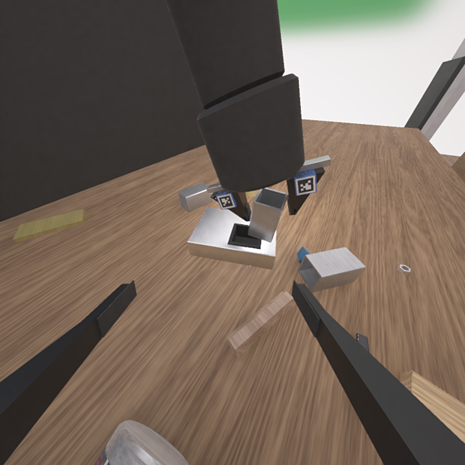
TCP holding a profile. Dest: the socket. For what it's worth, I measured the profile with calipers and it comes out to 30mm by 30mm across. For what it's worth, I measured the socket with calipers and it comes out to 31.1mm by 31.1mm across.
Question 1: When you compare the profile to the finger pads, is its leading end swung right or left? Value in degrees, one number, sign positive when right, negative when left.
-22.5
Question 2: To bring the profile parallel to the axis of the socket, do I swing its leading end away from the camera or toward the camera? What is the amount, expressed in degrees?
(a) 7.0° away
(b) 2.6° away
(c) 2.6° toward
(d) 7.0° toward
d
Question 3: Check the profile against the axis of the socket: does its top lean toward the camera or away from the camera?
toward
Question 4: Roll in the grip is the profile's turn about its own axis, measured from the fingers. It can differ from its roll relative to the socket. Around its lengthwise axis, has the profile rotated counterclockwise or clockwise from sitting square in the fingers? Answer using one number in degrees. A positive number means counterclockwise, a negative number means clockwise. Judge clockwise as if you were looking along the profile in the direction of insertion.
-14.7
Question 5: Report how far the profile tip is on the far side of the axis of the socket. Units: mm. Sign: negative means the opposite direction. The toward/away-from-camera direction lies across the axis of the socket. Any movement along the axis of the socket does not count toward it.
7.1
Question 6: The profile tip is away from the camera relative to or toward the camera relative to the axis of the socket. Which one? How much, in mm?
away, 7.1 mm
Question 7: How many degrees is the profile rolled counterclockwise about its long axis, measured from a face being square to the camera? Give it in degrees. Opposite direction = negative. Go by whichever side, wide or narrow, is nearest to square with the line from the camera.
-6.3
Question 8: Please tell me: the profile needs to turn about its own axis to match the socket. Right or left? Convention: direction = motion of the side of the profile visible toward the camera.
right
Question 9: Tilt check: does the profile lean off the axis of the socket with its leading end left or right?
left
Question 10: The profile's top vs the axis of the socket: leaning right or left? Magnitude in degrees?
right, 3.0°
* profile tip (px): (262, 230)
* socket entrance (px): (246, 234)
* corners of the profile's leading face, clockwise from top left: (255, 218), (277, 226), (271, 243), (247, 234)
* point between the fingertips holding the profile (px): (269, 216)
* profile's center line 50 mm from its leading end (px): (271, 198)
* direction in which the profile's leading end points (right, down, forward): [-0.02, 0.65, 0.76]
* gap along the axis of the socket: 4.2 mm
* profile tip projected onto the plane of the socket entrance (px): (262, 232)
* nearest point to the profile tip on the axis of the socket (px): (246, 232)
